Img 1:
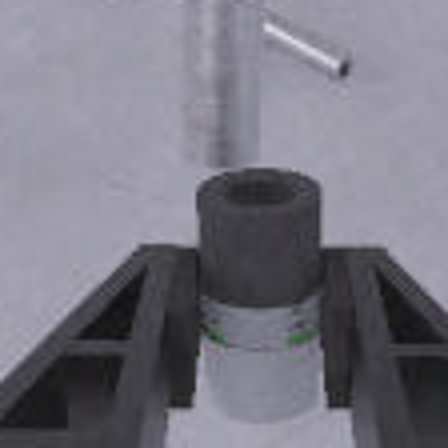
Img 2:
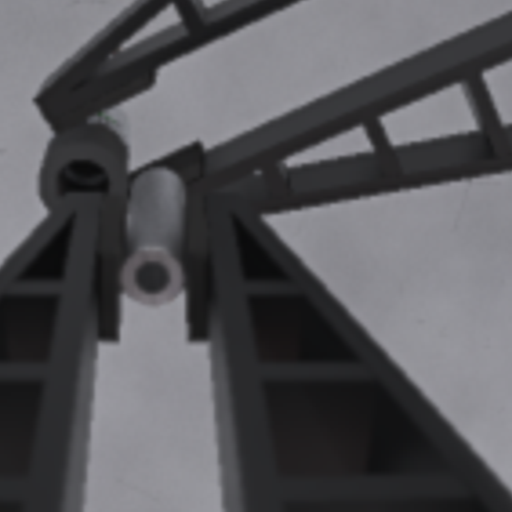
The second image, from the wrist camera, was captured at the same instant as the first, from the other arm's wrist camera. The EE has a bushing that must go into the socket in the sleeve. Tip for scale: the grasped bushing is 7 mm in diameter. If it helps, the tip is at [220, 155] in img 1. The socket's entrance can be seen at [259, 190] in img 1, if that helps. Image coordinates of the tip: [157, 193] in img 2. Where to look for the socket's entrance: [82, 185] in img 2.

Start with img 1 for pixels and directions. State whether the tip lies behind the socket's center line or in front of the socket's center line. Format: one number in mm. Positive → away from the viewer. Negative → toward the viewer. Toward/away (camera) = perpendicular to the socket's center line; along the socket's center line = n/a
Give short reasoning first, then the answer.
Img 1: tip at [220, 155], socket at [259, 190]
Img 2: tip at [157, 193], socket at [82, 185]
Let g be the gap along the axis, d the offset away from img 1's camera, and s the offset to the right in img 1
s ≈ -3.6 mm
In img 1 it looks 3.2 mm out along the axis: 0.93 g + 0.37 d + 0.01 s = 3.2
In img 2 it looks 9.9 mm across the axis (right is positive): -0.77 d - 0.64 s = 9.9
Solving: g = 7.4 mm, d = -9.9 mm
So: -9.9

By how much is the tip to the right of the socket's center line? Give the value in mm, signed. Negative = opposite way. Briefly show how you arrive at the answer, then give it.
Tip at [220, 155], socket at [259, 190]
Gap along the axis ≈ 7.4 mm
Pushed straight in, it lands at [222, 230]
Its miss has a component of 38.0 px to the left
Scale that way ≈ 10.45 px/mm
Offset = 38.0 / 10.45 = 3.6 mm
So: -3.6

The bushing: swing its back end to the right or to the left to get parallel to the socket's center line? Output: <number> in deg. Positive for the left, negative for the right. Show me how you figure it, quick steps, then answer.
Tip at [220, 155]
10 mm back along its center line: [222, 48]
If it were straight, that would be at [217, 48]
The difference has a component of 5.6 px to the right
At about 11.59 px/mm, that's 5.6 / 11.59 = 0.5 mm
Its back end leans asin(0.5 / 10) = 3° that way, so its tip points to the left
So: 3
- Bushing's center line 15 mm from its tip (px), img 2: [155, 234]
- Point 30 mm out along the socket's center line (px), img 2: [66, 280]
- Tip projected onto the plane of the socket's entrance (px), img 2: [157, 174]
